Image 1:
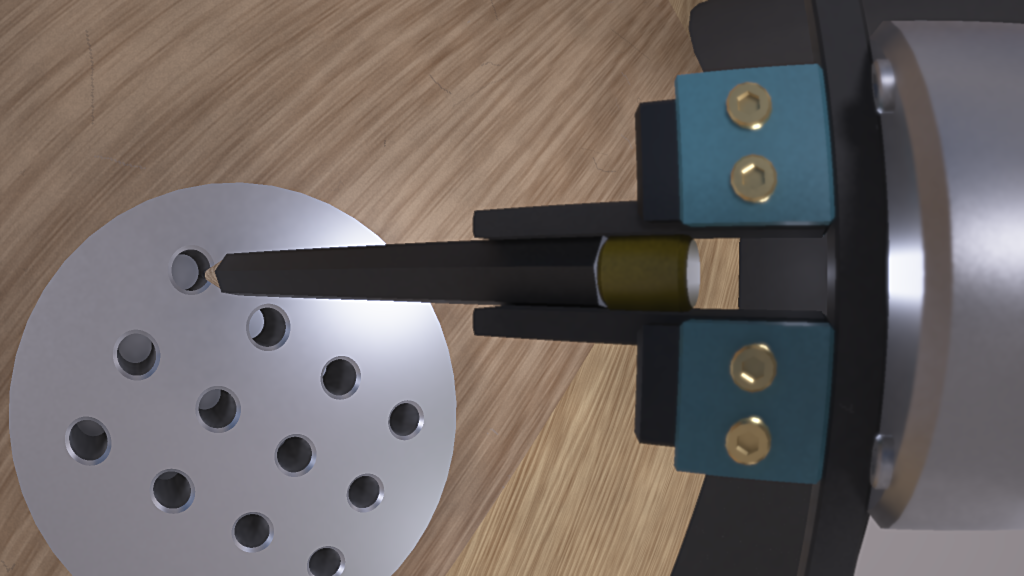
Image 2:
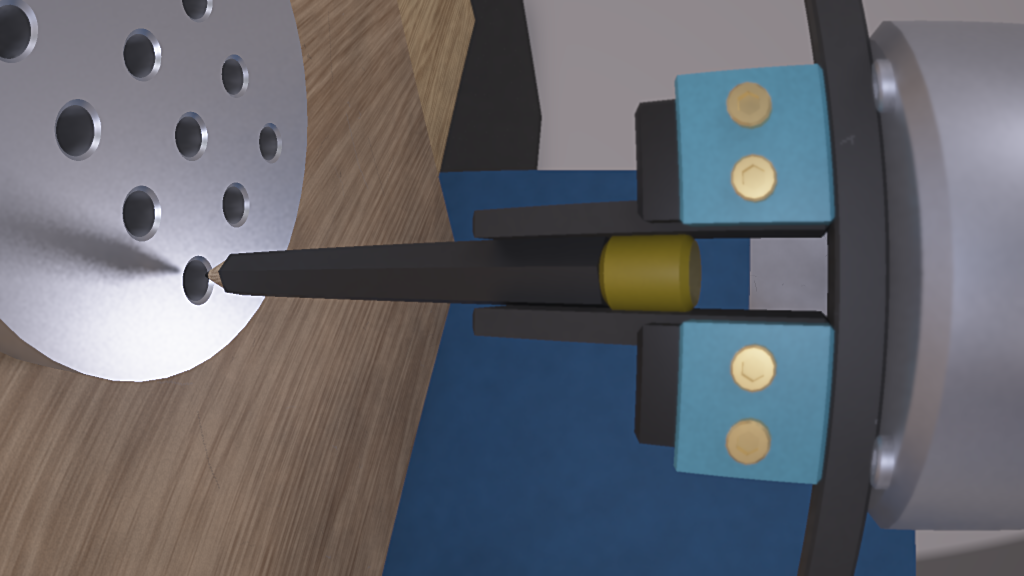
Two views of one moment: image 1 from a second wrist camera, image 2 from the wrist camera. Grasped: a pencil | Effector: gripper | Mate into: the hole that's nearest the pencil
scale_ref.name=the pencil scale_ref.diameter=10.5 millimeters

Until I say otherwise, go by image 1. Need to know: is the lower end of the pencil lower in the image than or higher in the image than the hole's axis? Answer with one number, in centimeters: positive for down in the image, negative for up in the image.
+0.14
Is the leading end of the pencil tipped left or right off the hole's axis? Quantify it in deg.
left, 20°
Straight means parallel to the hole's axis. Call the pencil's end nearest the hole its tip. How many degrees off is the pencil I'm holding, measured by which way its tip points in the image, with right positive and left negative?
-20°
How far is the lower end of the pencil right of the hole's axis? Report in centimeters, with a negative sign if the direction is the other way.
+0.26
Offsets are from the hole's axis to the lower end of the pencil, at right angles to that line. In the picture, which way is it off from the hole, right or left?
right
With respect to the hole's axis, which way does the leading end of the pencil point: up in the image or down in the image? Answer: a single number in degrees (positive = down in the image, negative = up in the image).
-1
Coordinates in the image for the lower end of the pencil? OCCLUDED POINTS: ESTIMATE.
[203, 275]
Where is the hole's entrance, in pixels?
[191, 269]
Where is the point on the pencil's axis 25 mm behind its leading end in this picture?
[254, 274]
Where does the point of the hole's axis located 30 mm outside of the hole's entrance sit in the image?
[207, 266]
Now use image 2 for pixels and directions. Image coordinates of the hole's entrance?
[198, 280]
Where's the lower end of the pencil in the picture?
[206, 275]
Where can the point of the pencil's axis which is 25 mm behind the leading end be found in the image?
[257, 274]
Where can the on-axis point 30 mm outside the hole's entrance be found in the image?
[289, 282]
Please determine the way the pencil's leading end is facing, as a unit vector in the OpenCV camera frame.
[-0.87, -0.01, 0.50]
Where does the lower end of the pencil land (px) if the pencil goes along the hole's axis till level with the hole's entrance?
[192, 275]
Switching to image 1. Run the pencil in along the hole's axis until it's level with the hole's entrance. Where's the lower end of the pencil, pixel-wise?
[200, 275]
